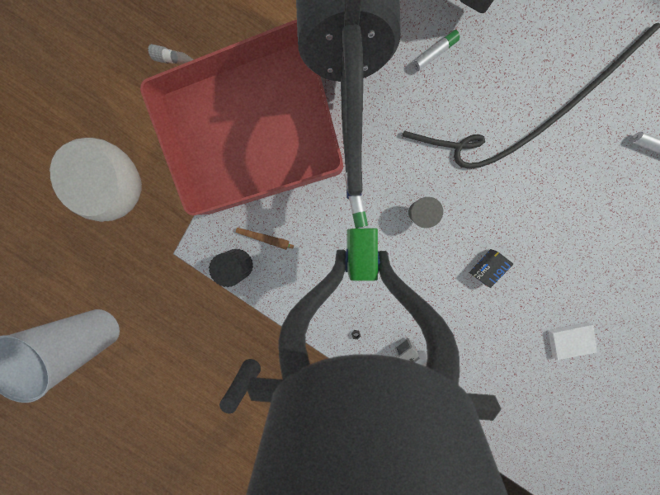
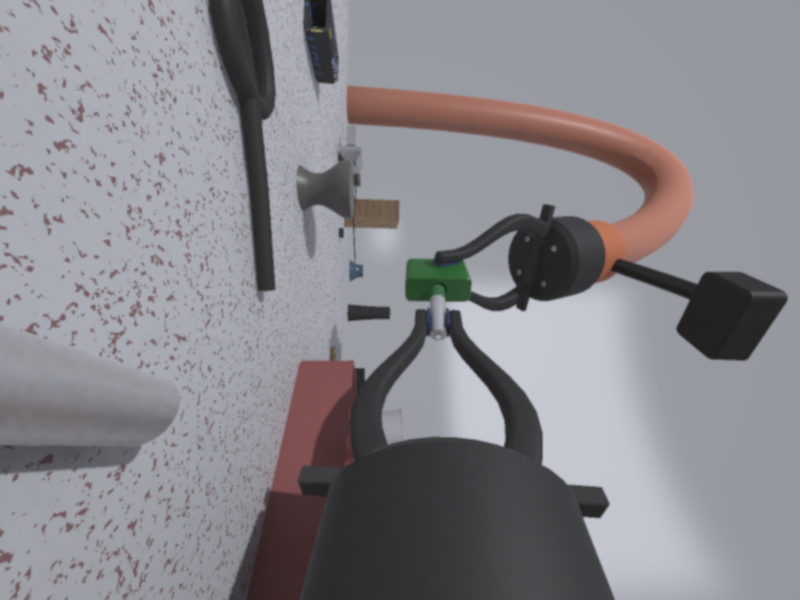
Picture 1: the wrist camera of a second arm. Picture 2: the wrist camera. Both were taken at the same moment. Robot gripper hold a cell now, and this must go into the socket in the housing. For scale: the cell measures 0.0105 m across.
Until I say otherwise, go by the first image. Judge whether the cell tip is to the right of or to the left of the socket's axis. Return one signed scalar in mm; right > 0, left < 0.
0
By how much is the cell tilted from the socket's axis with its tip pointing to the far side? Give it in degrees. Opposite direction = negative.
-1
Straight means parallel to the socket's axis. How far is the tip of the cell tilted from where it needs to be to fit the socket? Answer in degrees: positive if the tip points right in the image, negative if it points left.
+11°
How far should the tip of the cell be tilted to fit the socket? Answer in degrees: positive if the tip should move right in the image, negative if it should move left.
-11°
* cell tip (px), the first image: (361, 227)
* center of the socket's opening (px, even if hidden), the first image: (361, 228)
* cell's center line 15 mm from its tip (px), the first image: (357, 208)
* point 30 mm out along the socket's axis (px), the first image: (361, 190)
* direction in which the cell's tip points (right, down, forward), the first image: [0.21, 0.98, 0.02]
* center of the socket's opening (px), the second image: (439, 289)
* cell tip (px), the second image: (437, 289)
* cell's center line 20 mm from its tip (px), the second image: (437, 308)
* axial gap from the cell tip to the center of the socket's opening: 1 mm
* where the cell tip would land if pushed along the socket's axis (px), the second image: (437, 289)
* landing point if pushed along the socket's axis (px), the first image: (361, 228)
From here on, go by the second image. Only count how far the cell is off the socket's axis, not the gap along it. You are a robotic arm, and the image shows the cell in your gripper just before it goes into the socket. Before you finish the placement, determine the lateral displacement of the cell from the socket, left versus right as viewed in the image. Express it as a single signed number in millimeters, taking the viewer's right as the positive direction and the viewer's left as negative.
-2 mm
